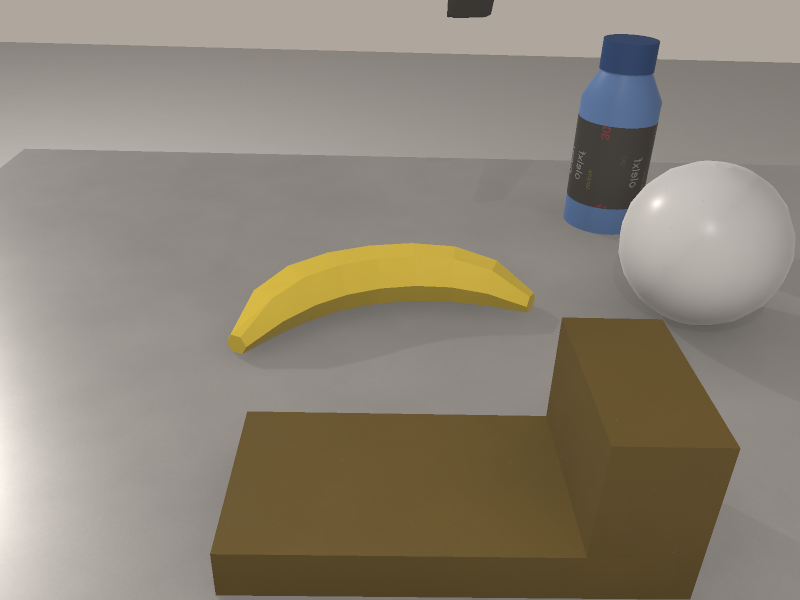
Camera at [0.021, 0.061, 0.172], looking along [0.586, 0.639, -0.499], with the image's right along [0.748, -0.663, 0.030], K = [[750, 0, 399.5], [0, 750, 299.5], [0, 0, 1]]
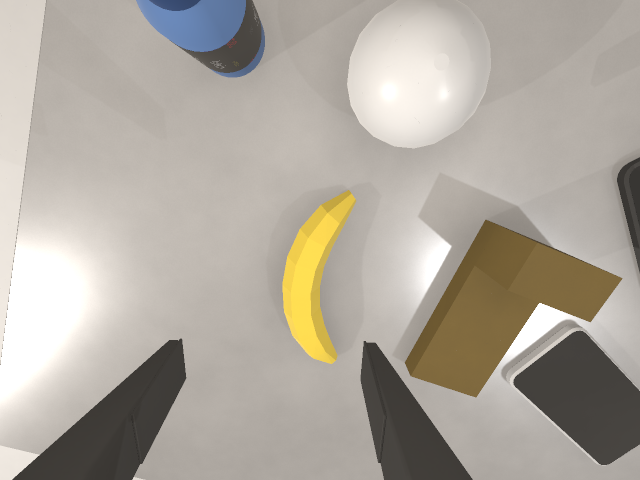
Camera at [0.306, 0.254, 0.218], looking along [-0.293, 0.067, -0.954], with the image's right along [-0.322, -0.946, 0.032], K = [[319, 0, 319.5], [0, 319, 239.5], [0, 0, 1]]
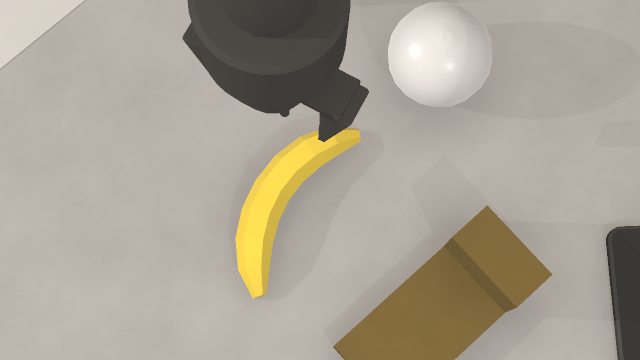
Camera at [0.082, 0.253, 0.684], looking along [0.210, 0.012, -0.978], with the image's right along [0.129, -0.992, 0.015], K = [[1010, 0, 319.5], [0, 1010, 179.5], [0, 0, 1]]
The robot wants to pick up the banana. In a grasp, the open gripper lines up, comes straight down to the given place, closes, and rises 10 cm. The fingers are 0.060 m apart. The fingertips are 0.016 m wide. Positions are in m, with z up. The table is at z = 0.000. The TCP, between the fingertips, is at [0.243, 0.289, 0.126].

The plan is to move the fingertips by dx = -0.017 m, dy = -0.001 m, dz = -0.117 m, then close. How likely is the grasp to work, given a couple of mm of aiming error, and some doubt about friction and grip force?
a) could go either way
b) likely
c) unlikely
b
